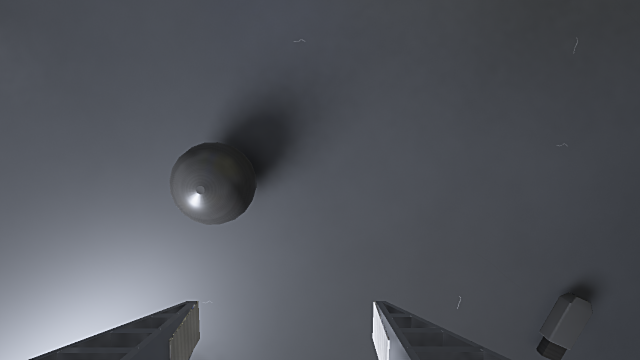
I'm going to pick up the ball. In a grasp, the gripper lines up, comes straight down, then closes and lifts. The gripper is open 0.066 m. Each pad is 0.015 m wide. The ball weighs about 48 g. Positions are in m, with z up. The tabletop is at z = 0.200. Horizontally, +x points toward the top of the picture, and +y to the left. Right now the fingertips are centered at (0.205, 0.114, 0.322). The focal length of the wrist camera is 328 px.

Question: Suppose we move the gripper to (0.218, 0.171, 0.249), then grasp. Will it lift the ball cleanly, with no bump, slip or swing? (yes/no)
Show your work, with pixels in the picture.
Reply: Open fingertips: (143, 231) and (256, 232)
Their height above the table: 0.049 m
Way in: clear.
Between the pads: nothing. They close 0.004 m short of it.
Answer: no
